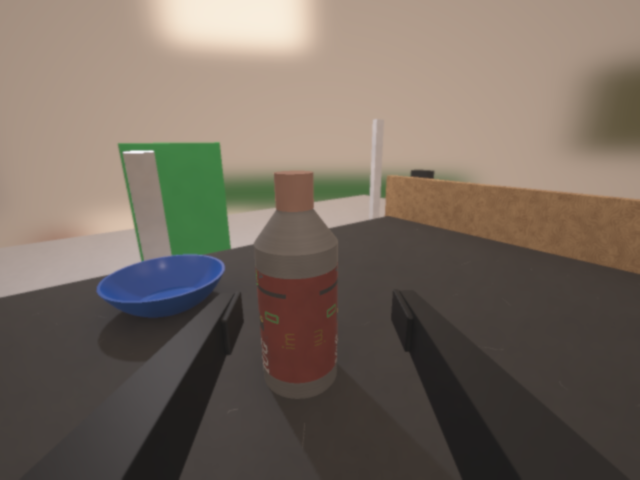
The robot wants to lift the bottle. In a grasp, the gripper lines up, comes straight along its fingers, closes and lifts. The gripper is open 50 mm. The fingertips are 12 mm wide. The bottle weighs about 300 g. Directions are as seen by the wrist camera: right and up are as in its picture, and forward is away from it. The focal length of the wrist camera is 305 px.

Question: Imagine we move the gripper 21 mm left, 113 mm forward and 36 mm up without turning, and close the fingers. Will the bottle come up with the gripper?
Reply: No

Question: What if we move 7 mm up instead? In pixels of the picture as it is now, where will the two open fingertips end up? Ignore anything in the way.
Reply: (242, 287) and (391, 284)

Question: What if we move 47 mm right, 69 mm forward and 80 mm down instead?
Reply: (358, 423) and (447, 421)

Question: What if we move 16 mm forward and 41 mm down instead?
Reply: (253, 404) and (382, 401)

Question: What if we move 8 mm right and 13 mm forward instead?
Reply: (273, 299) and (404, 296)

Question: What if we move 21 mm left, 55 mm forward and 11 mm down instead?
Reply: (228, 304) and (325, 302)

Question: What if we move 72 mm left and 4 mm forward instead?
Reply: (39, 304) and (184, 301)

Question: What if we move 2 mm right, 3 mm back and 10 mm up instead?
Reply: (245, 277) and (398, 274)

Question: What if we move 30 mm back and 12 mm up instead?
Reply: (211, 283) and (420, 280)
